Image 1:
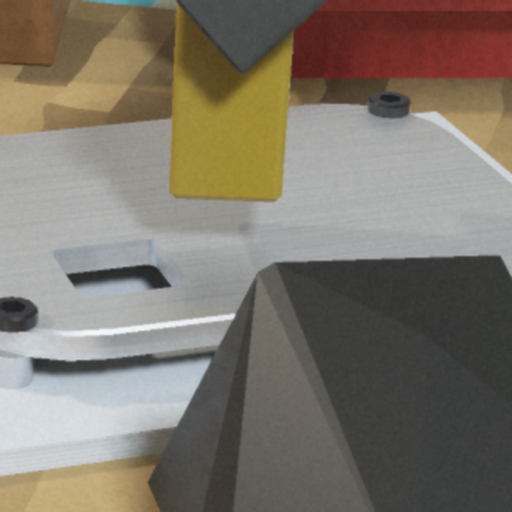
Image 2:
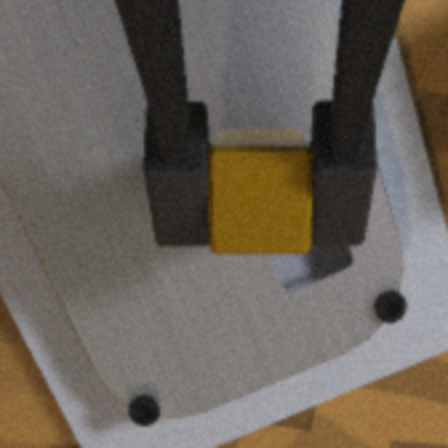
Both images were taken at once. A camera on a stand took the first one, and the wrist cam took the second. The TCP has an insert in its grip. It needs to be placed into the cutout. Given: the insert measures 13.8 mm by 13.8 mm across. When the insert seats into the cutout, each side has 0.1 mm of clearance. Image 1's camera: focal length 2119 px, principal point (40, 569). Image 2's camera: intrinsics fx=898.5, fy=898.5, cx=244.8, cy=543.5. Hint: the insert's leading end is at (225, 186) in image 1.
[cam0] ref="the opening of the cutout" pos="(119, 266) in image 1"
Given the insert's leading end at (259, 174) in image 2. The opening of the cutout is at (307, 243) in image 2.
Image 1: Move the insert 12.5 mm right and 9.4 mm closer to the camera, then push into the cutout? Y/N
No. That move goes the wrong way. Tilt the insert's tail end 8° closer to the camera, pivoting on its leading end. Turn it 21° counterclockwise, as seen from its tail end. Shift the insert 12.5 mm left and 9.4 mm closer to the camera. Then push it straight in.
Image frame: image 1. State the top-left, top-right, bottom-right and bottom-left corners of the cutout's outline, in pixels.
(48, 249), (155, 237), (192, 284), (81, 298)
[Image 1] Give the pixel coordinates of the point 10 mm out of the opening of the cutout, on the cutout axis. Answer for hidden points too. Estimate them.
(122, 190)
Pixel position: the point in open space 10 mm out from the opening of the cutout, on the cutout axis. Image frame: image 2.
(318, 253)
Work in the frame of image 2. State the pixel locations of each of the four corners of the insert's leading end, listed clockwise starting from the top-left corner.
(221, 133), (298, 133), (296, 213), (223, 214)
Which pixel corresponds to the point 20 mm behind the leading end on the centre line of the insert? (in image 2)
(259, 189)
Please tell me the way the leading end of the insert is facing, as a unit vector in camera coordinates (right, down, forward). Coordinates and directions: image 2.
[0.01, -0.47, 0.88]
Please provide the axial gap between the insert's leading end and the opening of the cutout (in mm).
7.0
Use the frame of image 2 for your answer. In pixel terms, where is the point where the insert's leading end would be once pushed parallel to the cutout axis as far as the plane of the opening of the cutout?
(254, 170)
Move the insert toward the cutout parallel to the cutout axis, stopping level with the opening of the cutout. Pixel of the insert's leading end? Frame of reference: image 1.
(221, 238)
